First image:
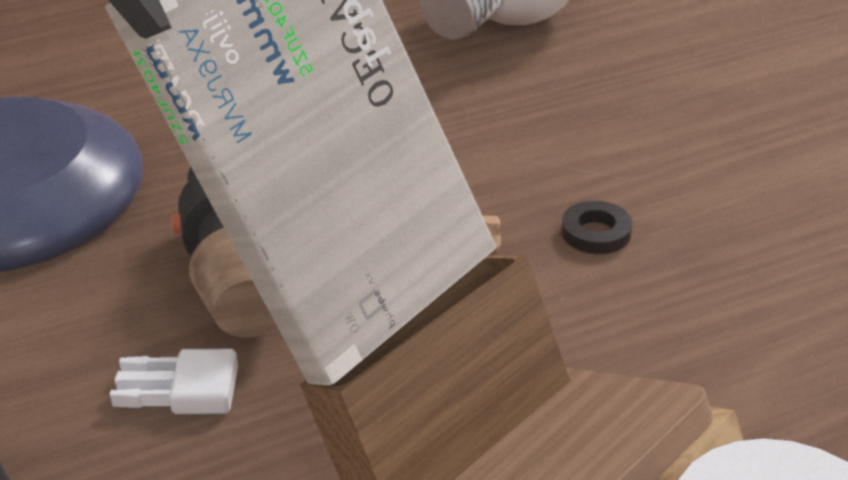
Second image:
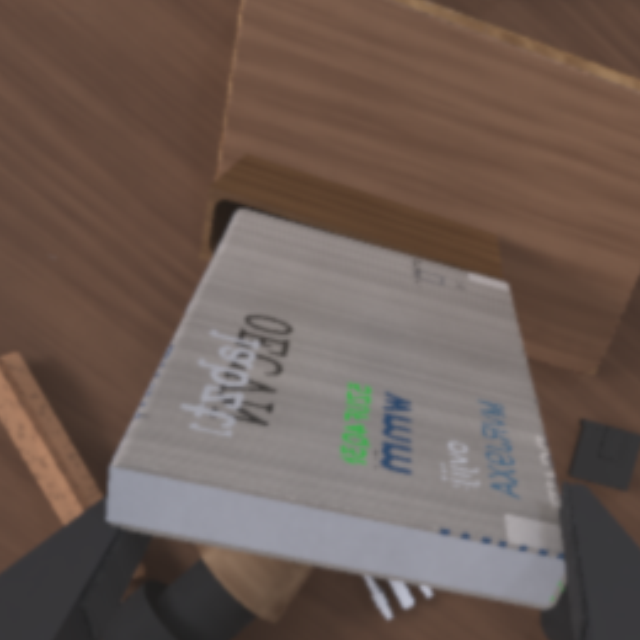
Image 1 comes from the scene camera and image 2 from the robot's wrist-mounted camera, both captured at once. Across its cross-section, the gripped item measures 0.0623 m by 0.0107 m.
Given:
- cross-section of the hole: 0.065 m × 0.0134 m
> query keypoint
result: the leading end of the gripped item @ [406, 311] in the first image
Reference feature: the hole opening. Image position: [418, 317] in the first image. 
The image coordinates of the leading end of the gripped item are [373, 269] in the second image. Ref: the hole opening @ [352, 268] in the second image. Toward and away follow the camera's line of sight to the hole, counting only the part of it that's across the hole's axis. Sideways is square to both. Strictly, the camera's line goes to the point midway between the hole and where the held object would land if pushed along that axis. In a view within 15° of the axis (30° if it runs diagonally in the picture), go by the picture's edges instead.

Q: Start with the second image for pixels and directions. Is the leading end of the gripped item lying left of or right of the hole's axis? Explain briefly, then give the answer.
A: Leading end at [373, 269], hole at [352, 268]
Gap along the axis ≈ 4.4 mm
Pushed straight in, it lands at [375, 263]
Its miss has a component of 20.0 px right
Scale that way ≈ 4.43 px/mm
Offset = 20.0 / 4.43 = 4.5 mm
Answer: right
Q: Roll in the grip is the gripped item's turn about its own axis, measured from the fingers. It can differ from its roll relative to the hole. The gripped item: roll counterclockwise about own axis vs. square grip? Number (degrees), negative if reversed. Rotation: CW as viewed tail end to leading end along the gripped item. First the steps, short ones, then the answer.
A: Across its leading end, its midline runs from [233, 231] to [503, 305]
Square in the fingers, that would run from [233, 269] to [510, 269]
So it's rolled about 16° clockwise
Answer: -16
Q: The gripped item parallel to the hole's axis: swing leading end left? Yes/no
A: no
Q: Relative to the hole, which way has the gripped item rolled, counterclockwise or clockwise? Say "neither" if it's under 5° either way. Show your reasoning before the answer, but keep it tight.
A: Across its leading end, its midline runs from [233, 231] to [503, 305]
Matched to the hole, that would run from [233, 229] to [503, 306]
So it's rolled about 0°
Answer: neither
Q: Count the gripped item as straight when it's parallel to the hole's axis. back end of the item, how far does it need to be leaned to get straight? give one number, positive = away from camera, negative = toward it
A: -3°
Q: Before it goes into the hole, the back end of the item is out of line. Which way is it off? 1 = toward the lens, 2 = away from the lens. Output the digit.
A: 2
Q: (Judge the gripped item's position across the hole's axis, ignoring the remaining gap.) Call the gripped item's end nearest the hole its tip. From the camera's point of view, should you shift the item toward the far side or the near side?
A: The far side
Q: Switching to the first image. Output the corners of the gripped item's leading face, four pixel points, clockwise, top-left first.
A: [305, 383], [471, 247], [498, 246], [331, 385]
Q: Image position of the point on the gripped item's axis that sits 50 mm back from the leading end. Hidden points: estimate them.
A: [316, 132]
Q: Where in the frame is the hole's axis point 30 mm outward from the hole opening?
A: [376, 210]
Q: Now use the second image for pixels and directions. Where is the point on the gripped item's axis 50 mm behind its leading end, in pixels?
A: [364, 375]
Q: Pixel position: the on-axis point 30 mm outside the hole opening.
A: [337, 314]
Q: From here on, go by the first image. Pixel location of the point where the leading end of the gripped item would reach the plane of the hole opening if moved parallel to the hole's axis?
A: [412, 327]
